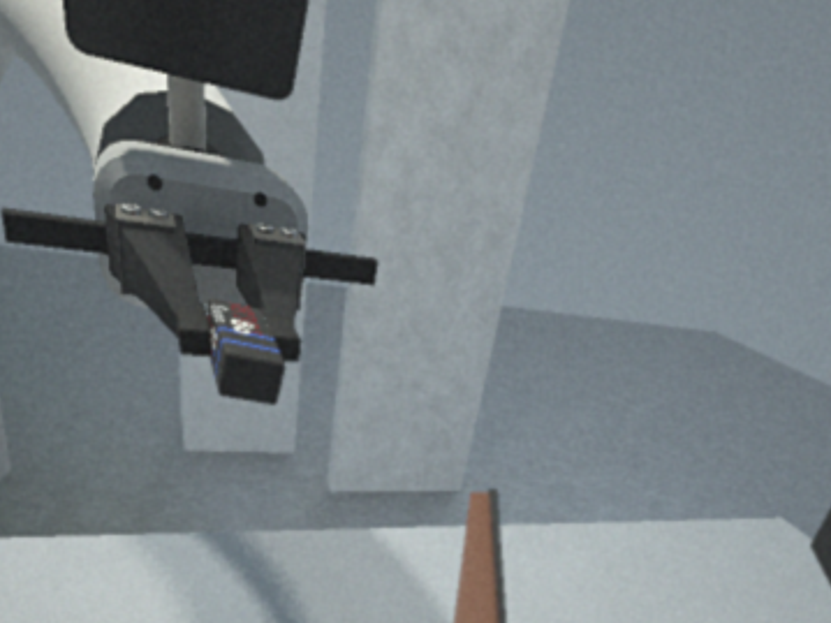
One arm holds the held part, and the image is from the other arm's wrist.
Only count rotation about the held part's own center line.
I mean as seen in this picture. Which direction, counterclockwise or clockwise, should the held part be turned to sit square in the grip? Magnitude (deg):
8 degrees counterclockwise
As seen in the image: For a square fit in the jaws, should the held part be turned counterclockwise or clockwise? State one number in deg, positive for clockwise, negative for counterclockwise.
-8
